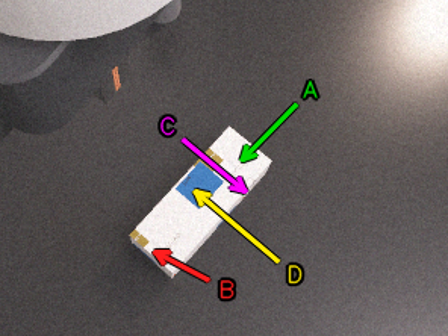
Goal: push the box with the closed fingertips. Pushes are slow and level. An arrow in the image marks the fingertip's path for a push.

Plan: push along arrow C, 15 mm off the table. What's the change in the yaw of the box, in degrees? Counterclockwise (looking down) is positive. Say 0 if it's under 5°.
-40
